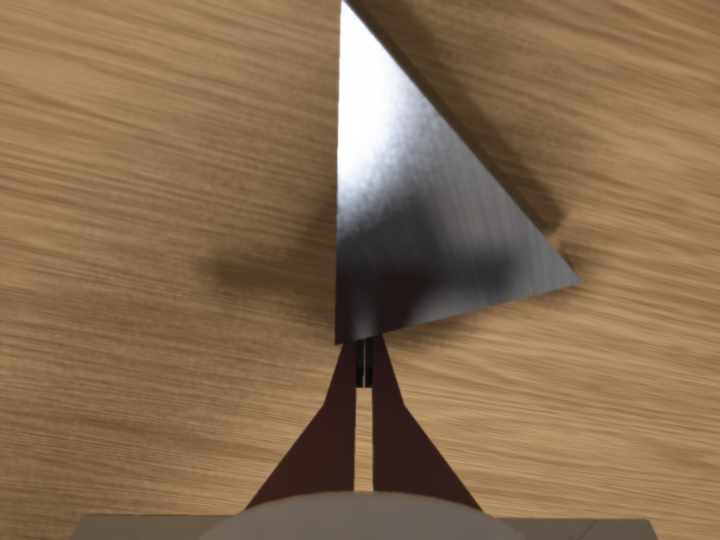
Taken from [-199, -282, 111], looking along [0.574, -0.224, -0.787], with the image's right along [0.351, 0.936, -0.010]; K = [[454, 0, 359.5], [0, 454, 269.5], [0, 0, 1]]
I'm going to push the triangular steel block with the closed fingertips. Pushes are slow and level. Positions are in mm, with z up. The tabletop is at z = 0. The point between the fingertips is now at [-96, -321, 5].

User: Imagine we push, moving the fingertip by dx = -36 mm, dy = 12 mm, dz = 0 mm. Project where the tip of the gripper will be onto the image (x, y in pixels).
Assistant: [359, 236]

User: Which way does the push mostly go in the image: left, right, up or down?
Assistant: up

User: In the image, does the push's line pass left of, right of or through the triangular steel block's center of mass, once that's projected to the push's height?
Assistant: Left of it

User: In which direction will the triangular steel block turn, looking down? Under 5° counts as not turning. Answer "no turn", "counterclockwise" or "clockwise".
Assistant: clockwise

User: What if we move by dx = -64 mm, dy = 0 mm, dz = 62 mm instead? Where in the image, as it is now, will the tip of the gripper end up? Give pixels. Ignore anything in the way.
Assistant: [210, 350]

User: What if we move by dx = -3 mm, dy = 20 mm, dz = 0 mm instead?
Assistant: [418, 310]

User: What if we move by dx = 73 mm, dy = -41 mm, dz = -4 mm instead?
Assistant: [333, 454]

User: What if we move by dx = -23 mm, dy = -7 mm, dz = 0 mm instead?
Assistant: [317, 287]

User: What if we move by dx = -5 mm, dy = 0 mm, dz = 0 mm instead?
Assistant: [358, 322]
